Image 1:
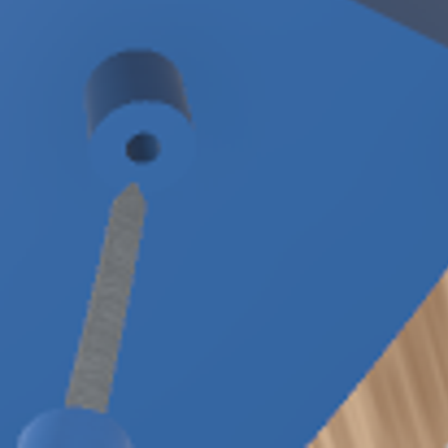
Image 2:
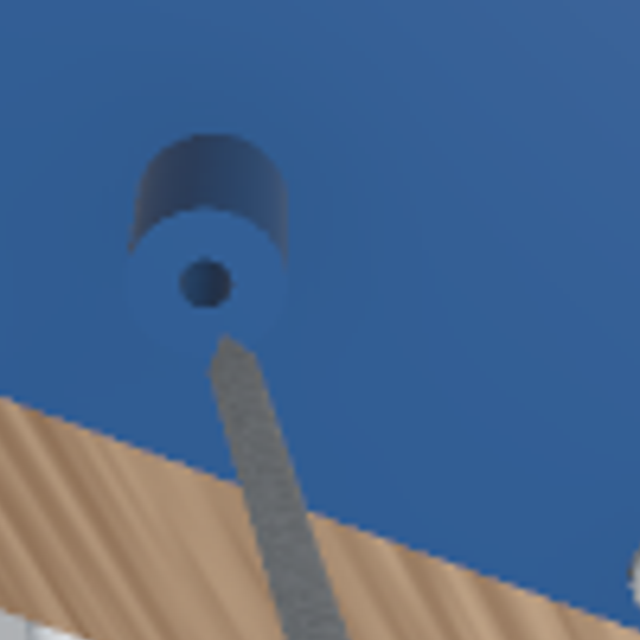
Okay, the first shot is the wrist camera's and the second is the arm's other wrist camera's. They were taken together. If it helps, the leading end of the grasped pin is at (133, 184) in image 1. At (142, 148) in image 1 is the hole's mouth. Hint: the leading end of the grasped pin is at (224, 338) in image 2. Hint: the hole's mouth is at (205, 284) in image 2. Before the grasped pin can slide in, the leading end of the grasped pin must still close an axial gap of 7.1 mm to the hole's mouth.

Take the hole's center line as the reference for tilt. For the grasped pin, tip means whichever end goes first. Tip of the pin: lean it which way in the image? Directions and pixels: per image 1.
Left
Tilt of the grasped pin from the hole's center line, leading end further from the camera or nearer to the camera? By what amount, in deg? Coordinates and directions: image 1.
further, 1.7°
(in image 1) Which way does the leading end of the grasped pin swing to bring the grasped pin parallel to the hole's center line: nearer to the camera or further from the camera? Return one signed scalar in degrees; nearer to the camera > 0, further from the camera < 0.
1.7
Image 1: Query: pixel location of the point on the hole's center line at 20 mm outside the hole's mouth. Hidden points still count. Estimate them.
(160, 261)
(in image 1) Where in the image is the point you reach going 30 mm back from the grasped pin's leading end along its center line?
(91, 381)
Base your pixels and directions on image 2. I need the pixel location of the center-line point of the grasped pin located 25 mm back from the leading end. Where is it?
(295, 571)
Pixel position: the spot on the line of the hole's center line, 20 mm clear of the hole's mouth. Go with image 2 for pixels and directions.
(194, 453)
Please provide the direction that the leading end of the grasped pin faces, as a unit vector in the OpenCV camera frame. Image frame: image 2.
[-0.31, -0.49, 0.82]
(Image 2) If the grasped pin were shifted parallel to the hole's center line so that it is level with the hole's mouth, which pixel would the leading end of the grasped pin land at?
(227, 284)
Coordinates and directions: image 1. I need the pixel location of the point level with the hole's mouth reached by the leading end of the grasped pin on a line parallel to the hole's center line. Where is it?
(128, 147)
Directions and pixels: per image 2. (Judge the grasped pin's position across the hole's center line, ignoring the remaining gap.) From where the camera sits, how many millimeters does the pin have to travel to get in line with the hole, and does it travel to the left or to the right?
1 mm, to the left
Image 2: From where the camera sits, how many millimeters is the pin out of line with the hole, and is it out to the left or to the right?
1 mm, to the right
